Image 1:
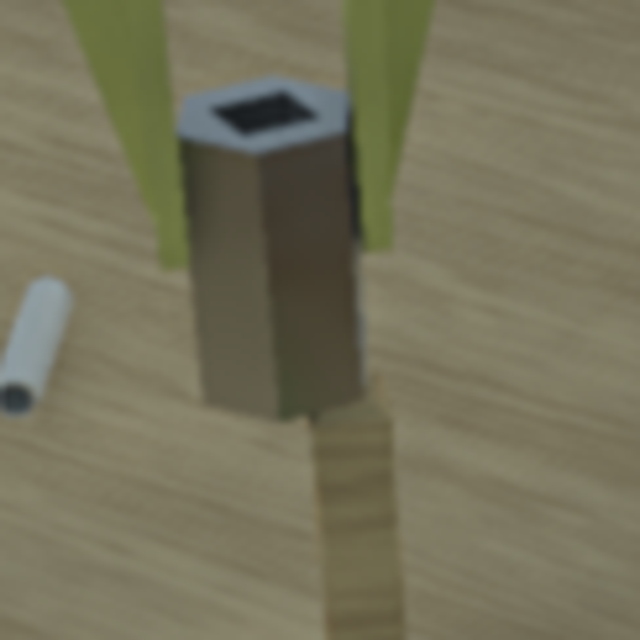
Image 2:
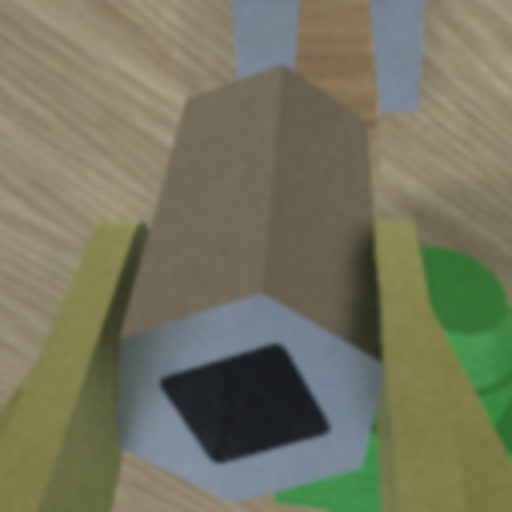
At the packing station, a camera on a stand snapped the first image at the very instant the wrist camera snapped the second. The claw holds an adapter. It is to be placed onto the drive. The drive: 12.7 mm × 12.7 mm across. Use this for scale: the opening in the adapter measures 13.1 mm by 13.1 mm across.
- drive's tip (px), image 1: (347, 391)
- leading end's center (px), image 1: (286, 381)
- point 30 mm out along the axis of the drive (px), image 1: (334, 219)
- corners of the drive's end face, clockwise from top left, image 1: (311, 378), (377, 372), (384, 405), (316, 411)
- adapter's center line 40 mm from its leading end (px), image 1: (267, 144)
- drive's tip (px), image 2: (336, 162)
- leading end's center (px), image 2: (271, 152)
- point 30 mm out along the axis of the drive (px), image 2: (337, 315)
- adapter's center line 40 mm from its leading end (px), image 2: (250, 366)
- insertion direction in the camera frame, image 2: [0.00, -0.51, 0.86]
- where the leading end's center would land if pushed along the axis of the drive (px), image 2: (271, 147)
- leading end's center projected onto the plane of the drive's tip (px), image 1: (287, 389)

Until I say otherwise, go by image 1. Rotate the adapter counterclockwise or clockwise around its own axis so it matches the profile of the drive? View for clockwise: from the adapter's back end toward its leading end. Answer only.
clockwise

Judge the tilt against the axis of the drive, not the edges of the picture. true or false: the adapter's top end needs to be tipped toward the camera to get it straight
true

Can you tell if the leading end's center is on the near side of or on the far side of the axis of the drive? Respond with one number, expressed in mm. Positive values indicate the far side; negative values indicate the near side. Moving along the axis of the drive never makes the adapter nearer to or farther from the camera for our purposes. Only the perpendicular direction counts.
2.3

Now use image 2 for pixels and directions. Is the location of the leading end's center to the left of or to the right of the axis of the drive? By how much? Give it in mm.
left, 9.2 mm
